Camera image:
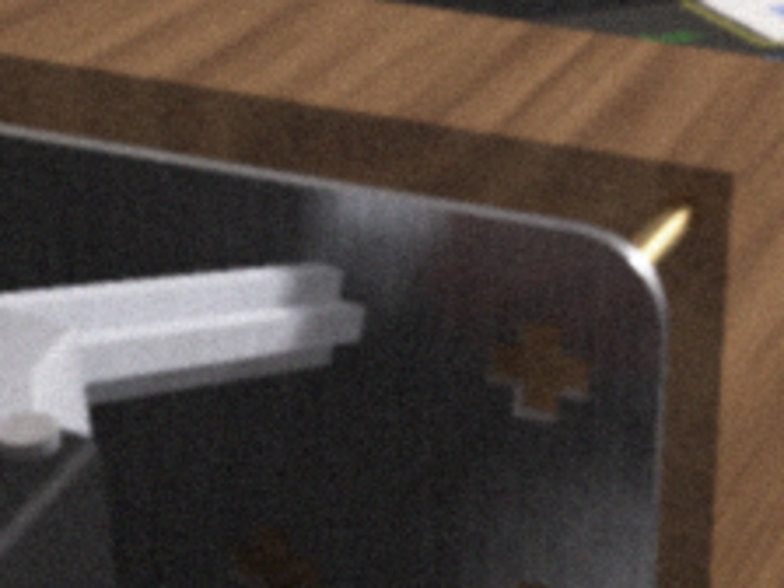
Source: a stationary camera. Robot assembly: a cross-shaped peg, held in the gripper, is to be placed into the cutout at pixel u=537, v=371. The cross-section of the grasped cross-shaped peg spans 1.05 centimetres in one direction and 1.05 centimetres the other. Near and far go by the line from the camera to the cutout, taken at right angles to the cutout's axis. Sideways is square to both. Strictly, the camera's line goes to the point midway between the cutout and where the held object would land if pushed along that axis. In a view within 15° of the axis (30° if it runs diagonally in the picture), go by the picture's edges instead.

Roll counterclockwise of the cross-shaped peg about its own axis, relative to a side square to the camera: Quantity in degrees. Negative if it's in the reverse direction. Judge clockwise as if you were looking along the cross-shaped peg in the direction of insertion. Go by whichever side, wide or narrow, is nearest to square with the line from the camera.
-18
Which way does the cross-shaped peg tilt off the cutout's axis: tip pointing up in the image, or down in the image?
Down
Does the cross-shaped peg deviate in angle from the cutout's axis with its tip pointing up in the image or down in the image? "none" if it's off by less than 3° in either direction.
Down
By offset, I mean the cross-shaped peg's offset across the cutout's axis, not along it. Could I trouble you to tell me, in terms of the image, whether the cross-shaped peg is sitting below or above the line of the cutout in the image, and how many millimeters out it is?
Above, 20.9 mm
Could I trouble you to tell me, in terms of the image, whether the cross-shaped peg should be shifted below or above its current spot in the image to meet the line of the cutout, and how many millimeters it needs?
Below, 20.9 mm
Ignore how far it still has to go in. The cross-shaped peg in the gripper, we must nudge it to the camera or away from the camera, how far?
To the camera, 13.6 mm.
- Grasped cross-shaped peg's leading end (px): [322, 313]
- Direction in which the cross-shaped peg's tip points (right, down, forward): [0.39, -0.03, 0.92]
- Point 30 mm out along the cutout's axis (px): [420, 498]
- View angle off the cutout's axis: 34°
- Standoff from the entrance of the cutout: 2.0 mm
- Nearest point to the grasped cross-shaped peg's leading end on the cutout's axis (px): [530, 379]
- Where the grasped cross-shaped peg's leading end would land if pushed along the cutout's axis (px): [330, 306]
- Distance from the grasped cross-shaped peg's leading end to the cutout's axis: 24.9 mm
